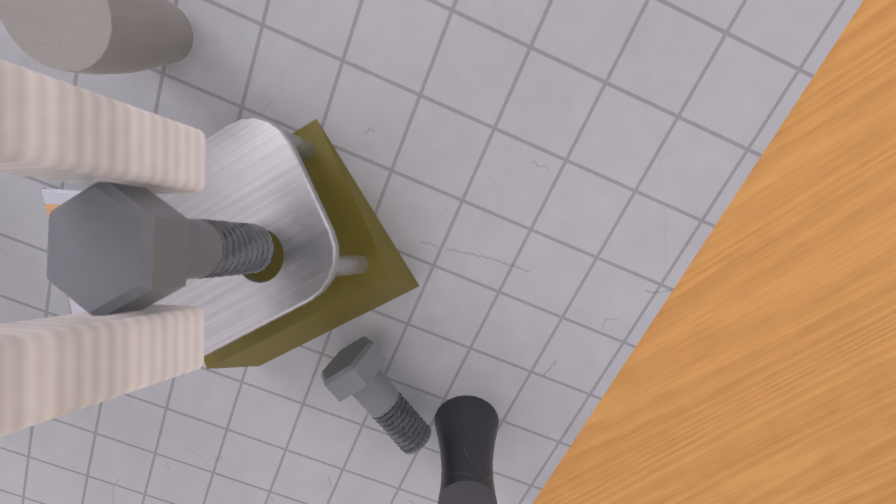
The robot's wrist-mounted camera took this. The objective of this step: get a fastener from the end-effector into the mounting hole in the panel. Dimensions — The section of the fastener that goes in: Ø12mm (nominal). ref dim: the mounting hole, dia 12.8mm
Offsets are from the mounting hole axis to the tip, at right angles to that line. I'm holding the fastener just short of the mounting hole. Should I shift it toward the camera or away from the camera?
I should shift it toward the camera.
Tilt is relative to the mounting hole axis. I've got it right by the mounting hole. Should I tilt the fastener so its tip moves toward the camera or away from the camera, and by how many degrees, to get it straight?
Tip toward the camera, 2°
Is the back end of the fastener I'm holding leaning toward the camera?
Yes.
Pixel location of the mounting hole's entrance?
(259, 255)
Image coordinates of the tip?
(252, 248)
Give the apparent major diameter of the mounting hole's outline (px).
54 px
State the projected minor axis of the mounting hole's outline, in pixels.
48 px
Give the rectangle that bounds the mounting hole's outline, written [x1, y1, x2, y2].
[235, 228, 283, 282]
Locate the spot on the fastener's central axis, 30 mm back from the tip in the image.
(143, 249)
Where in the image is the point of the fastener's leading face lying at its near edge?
(274, 248)
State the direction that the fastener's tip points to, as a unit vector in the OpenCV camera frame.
[0.18, -0.01, 0.98]
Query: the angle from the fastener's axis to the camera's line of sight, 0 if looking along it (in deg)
34°
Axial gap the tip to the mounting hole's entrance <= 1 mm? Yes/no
yes
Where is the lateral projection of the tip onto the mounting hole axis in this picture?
(258, 255)
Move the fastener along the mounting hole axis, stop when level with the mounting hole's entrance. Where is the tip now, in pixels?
(253, 248)
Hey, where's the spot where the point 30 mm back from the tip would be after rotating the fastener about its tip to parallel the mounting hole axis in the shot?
(139, 247)
